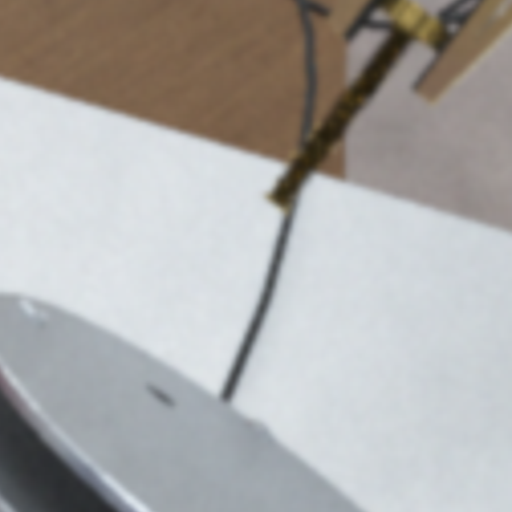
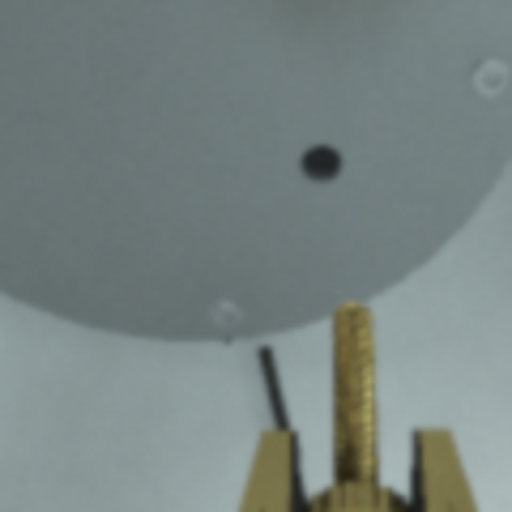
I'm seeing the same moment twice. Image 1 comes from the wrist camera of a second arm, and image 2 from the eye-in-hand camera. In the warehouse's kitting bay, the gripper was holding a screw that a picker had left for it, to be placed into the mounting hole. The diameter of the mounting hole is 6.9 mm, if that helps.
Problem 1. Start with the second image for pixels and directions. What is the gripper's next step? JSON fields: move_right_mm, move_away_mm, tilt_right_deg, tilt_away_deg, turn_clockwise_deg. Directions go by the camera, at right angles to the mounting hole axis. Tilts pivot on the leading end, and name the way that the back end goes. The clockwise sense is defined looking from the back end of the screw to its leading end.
{"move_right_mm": -4.1, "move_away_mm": 1.4, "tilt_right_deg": 0, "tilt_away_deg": 0, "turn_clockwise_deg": 0}
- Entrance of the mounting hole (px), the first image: (161, 395)
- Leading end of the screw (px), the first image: (274, 205)
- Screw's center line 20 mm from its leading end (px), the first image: (345, 112)
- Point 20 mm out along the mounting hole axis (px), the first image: (226, 308)
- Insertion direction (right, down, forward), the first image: [-0.57, 0.77, 0.29]
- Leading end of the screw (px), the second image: (352, 317)
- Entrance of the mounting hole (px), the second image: (321, 163)
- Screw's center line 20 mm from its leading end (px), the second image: (355, 419)
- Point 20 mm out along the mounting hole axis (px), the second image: (322, 239)
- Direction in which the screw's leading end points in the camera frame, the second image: [-0.01, -0.78, 0.62]
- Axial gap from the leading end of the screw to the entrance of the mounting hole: 39.9 mm
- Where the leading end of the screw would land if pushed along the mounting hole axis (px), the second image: (346, 155)
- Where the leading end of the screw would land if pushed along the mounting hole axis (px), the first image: (142, 383)

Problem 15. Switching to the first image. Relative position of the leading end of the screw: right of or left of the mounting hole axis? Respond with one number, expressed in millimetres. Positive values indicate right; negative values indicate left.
-4.2

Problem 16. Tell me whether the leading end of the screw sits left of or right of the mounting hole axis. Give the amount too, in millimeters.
4.2 mm left
